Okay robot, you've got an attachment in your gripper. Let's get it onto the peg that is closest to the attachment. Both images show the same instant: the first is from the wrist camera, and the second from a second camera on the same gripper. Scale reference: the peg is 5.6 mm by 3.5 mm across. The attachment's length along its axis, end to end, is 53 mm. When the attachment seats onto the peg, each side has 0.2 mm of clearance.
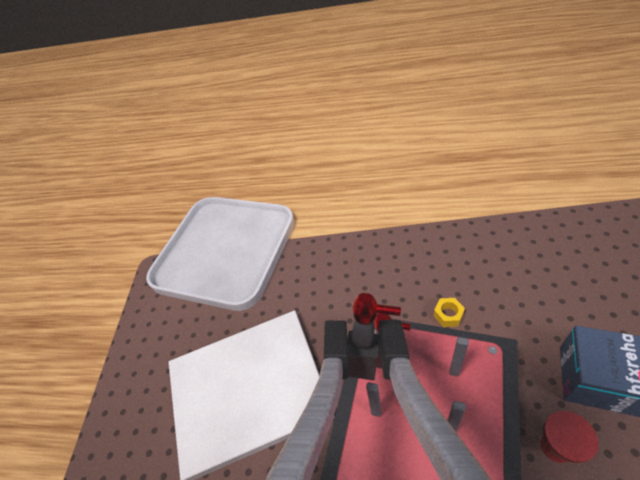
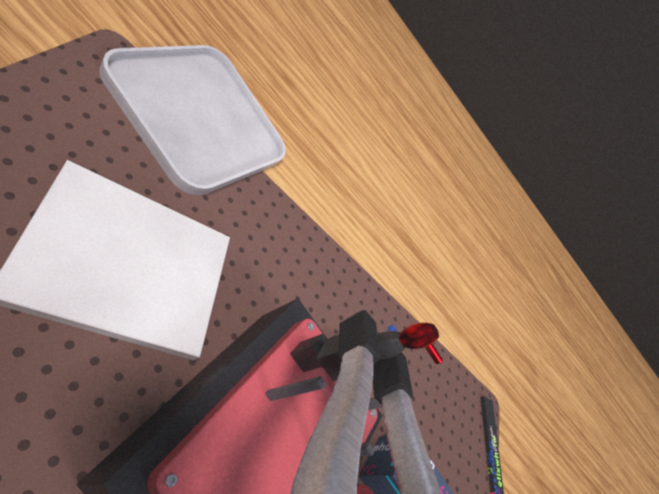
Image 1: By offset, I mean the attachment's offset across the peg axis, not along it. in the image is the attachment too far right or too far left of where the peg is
too far left
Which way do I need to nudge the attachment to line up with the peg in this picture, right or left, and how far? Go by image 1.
Right, 3 mm
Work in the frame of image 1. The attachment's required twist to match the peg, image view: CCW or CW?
CW
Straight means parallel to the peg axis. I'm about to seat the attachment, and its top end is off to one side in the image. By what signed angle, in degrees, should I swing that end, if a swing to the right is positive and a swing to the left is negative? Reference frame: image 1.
-7°
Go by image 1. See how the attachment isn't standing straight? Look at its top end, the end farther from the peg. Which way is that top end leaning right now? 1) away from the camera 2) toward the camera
1
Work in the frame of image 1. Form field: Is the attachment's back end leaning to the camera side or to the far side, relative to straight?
The back end leans 6° to the far side.
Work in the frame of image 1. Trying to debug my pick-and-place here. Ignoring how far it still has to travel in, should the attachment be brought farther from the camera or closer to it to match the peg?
Closer
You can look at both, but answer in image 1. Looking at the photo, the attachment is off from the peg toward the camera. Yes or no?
No
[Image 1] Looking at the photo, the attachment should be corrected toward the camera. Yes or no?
Yes
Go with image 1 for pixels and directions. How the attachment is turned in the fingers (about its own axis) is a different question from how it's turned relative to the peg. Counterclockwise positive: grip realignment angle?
+9°
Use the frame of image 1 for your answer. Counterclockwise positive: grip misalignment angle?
-9°
